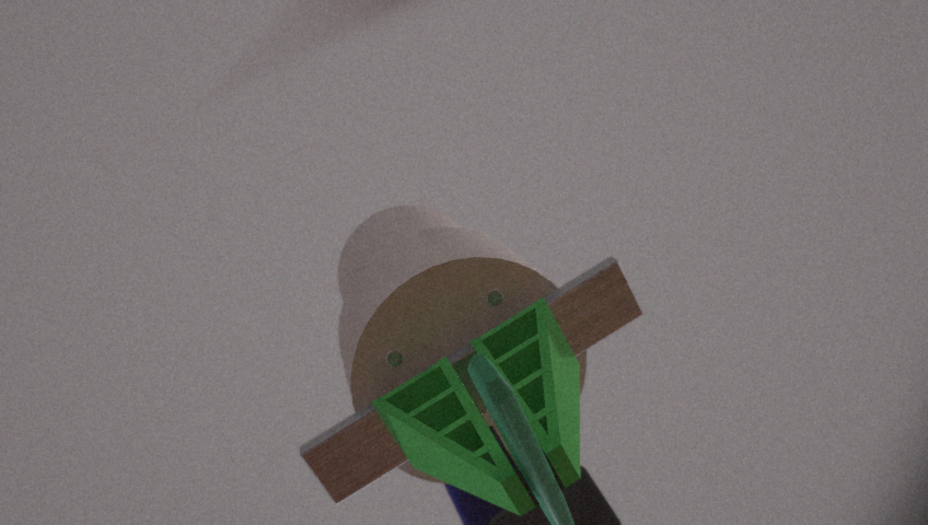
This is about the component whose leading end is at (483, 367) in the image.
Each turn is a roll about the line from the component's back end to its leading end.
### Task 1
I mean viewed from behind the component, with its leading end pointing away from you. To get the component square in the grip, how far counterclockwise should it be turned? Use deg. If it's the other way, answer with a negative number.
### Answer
+4

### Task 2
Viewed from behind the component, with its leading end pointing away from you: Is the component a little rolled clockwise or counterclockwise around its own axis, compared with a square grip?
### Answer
Clockwise
